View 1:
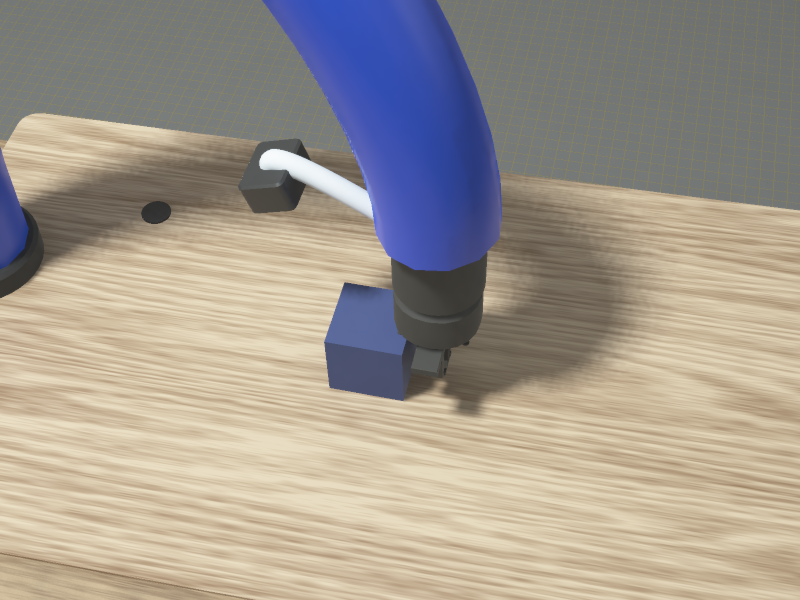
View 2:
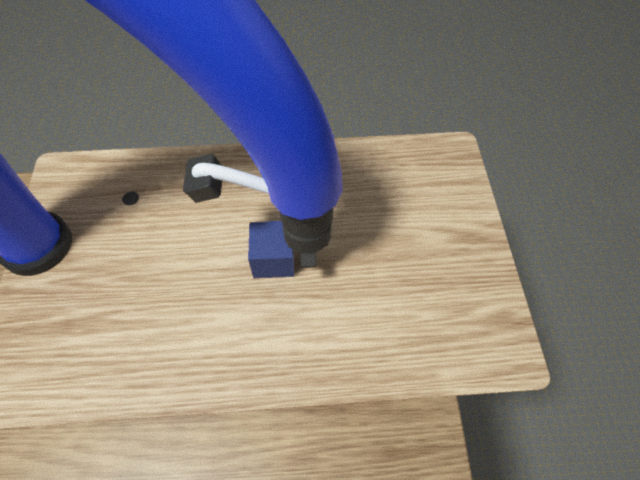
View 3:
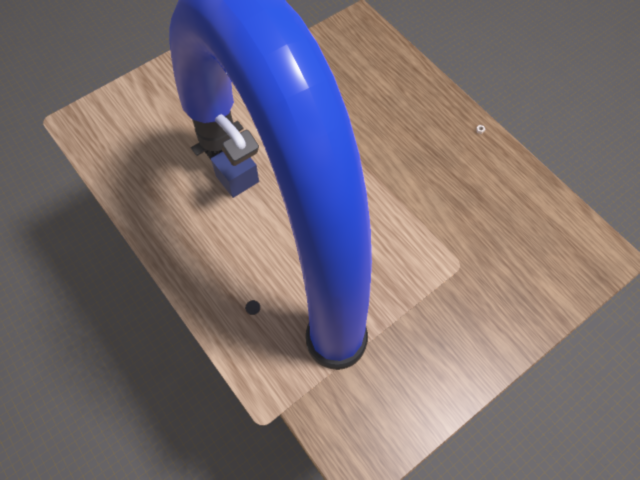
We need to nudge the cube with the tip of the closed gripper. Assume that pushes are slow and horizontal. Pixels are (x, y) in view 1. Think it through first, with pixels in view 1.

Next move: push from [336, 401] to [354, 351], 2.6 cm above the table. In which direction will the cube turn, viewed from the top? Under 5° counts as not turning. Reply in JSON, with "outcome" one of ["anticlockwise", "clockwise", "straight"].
Center of mass: [374, 341]
Looking along the push, its line passes 1.1 cm left of the center of mass.
Pushing on the left turns it clockwise.
Answer: {"outcome": "clockwise"}
